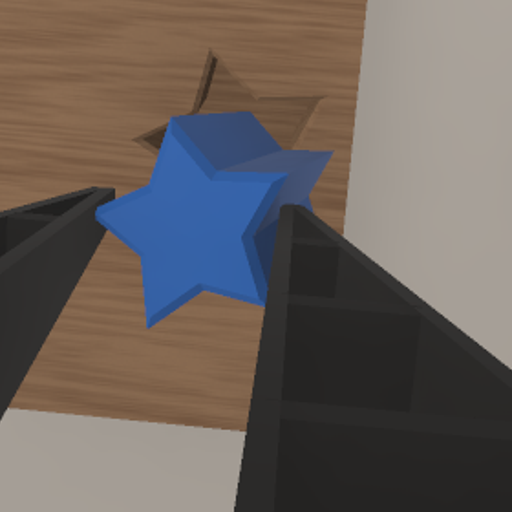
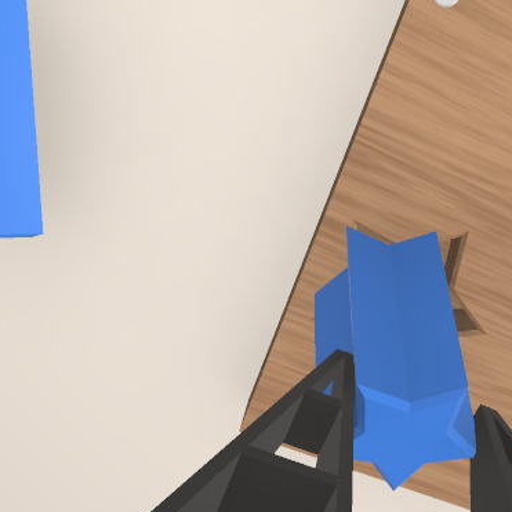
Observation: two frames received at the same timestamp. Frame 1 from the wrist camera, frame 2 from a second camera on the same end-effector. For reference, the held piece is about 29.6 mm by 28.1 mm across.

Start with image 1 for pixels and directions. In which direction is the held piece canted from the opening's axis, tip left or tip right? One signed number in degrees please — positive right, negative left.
12
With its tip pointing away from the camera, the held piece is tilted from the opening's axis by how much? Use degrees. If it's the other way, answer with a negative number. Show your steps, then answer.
Tip at [266, 189]
30 mm back along its center line: [224, 211]
If it were straight, that would be at [252, 258]
The difference has a component of 34.4 px towards the camera
At about 5.9 px/mm, that's 34.4 / 5.9 = 5.8 mm
Its back end leans asin(5.8 / 30) = 11° that way, so its tip points away from the camera
Answer: 11
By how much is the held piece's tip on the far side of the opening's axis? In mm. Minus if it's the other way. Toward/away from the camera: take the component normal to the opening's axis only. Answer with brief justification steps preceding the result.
Image 1: tip at [266, 189], opening at [236, 149]
Image 2: tip at [384, 275], opening at [402, 300]
Let g be the gap along the axis, d the offset away from image 1's camera, and s the offset to the right in image 1
s ≈ 7.8 mm
In image 1 it looks 5.4 mm out along the axis: 0.33 g + 0.94 d - 0.07 s = 5.4
In image 2 it looks -5.4 mm out along the axis: 0.38 g - 0.72 d - 0.58 s = -5.4
Solving: g = 5.8 mm, d = 4.3 mm
Answer: 4.3
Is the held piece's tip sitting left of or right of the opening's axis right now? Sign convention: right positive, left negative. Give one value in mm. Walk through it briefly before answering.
Tip at [266, 189], opening at [236, 149]
Gap along the axis ≈ 5.7 mm
Pushed straight in, it lands at [268, 178]
Its miss has a component of 38.7 px right
Scale that way ≈ 4.94 px/mm
Offset = 38.7 / 4.94 = 7.8 mm
Answer: 7.8
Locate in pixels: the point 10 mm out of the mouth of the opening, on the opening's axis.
[230, 165]
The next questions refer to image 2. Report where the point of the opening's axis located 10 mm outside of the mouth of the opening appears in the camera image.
[403, 317]
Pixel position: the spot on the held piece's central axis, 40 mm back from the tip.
[400, 411]
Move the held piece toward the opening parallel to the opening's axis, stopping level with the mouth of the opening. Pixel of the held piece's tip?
[384, 266]
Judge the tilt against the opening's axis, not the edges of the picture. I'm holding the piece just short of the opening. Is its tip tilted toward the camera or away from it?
Toward the camera.
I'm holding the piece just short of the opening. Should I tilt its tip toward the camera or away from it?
Away from the camera.
